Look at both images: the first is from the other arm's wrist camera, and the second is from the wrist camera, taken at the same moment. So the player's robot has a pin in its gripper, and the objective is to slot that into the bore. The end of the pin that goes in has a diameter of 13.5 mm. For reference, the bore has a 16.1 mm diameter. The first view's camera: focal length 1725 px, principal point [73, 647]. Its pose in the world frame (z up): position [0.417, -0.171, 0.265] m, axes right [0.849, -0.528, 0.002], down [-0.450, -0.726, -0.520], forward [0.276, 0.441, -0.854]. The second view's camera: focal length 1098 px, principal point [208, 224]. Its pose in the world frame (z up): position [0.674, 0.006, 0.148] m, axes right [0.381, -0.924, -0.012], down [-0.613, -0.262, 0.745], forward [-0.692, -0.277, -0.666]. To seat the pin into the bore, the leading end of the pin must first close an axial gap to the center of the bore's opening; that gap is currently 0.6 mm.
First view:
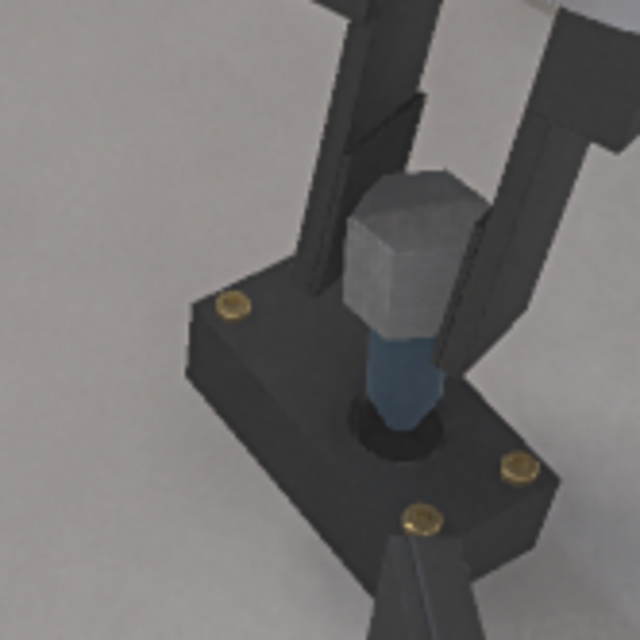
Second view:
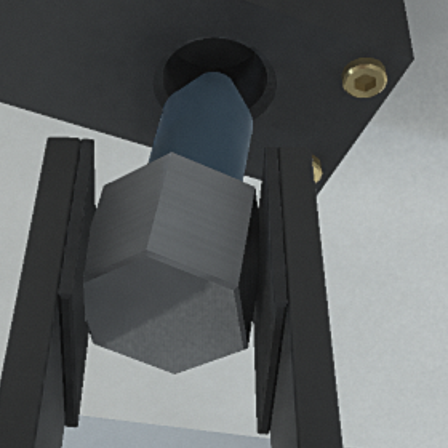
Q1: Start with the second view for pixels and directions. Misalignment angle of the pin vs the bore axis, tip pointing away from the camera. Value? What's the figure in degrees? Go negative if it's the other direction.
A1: 3
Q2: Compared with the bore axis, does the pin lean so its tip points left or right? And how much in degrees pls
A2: Right, 8°
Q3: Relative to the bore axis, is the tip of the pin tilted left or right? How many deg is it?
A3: Right, 8°
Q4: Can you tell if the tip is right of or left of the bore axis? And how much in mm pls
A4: Right, 0.1 mm
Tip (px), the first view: [401, 419]
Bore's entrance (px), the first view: [400, 421]
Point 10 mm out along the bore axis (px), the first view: [409, 385]
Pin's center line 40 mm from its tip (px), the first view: [418, 240]
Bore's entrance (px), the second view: [214, 85]
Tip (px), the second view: [215, 87]
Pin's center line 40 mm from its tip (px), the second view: [169, 282]
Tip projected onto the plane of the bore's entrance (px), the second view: [215, 85]
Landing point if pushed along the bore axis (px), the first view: [400, 421]
